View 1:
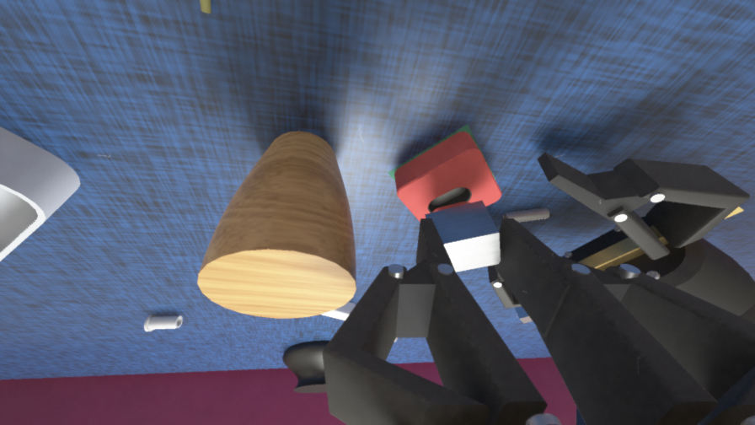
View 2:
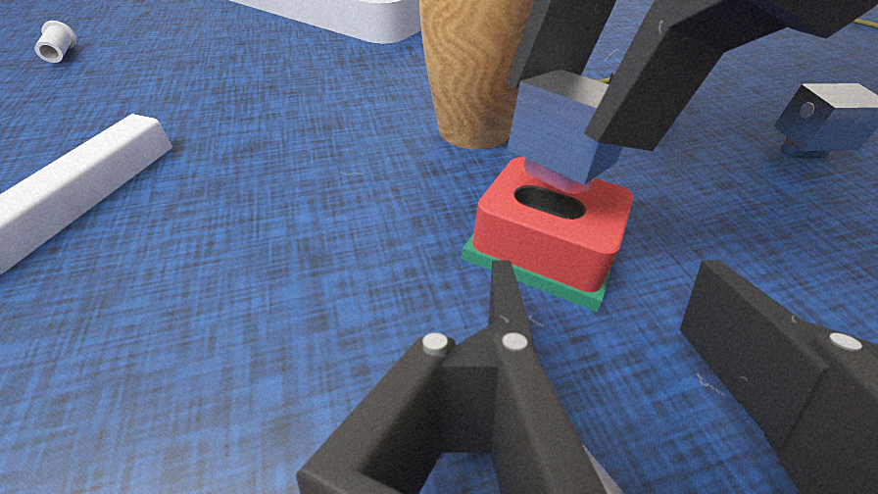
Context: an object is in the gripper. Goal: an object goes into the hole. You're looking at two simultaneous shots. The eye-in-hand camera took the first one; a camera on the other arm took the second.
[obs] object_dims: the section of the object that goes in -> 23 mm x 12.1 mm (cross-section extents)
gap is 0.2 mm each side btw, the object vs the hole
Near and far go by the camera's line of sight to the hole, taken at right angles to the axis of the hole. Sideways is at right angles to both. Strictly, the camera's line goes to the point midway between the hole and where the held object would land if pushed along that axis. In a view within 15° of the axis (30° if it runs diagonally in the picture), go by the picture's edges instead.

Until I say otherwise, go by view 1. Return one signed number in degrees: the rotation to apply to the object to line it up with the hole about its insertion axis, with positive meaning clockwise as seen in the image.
-17
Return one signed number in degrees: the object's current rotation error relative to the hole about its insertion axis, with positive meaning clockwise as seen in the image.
17
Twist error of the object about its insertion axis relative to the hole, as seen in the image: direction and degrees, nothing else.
clockwise 17°
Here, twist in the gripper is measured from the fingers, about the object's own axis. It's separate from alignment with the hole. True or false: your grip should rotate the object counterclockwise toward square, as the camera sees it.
False
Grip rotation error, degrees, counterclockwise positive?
+20°
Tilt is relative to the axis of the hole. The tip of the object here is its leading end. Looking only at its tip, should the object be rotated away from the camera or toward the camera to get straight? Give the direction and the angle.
Toward the camera, 3°
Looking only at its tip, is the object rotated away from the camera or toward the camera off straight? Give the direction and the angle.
Away from the camera, 3°
